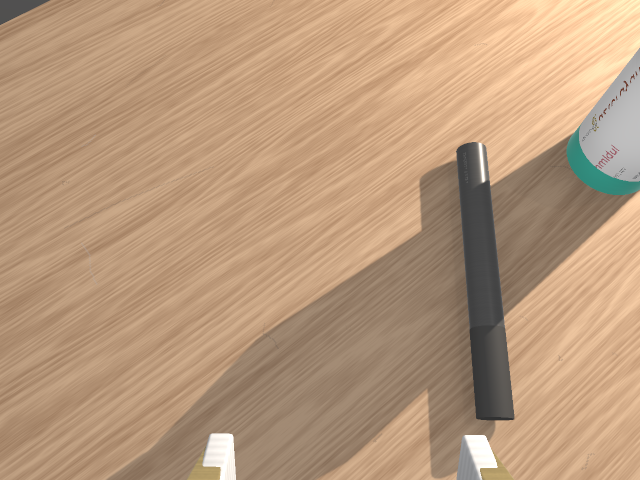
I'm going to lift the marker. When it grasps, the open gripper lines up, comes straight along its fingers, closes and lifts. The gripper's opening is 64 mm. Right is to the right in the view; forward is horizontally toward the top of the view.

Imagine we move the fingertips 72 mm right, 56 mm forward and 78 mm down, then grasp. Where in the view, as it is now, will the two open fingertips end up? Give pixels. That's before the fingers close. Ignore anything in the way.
(420, 329) and (557, 330)

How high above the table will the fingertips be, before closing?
10 mm

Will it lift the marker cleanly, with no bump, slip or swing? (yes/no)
yes

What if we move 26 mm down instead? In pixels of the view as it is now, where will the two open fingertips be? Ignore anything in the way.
(245, 458) and (438, 459)

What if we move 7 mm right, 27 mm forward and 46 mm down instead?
(275, 382) and (439, 383)

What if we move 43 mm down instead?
(251, 459) and (428, 460)

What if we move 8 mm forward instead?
(236, 426) and (455, 427)

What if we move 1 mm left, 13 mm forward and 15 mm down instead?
(240, 414) and (439, 415)

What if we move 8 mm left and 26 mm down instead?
(223, 458) and (416, 459)

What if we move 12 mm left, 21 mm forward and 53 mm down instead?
(225, 403) and (387, 403)
